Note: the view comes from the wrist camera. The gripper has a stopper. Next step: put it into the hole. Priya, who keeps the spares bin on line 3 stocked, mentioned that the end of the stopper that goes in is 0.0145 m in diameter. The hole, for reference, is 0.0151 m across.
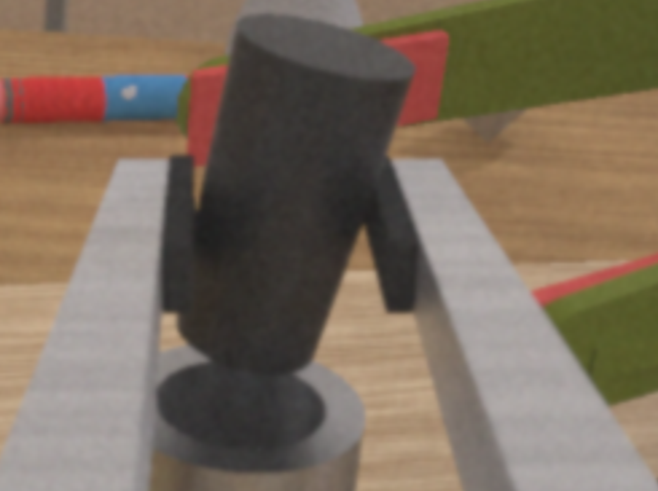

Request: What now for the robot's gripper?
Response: Swing the stopper's rear end 9° to the left, pivoting on its bottom. Move the stopper 6.0 mm toward the viewer. Then push it straight in.
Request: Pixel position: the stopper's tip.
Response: [245, 336]
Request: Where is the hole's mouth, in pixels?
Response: [240, 402]
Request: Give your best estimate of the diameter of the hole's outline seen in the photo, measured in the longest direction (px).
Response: 173 px
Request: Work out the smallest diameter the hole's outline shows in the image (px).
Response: 89 px
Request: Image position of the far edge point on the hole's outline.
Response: [244, 360]
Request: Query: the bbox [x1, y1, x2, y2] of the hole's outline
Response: [154, 360, 326, 449]
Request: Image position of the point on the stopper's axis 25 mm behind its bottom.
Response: [316, 80]
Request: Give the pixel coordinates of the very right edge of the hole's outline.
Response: [326, 411]
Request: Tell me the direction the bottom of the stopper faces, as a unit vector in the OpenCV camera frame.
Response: [-0.23, 0.91, 0.35]
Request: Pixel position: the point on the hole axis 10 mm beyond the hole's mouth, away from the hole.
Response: [250, 299]
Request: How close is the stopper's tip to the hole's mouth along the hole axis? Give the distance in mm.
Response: 3.3 mm
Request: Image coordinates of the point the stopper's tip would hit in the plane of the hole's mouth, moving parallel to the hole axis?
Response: [242, 368]
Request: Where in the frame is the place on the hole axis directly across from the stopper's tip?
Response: [243, 369]
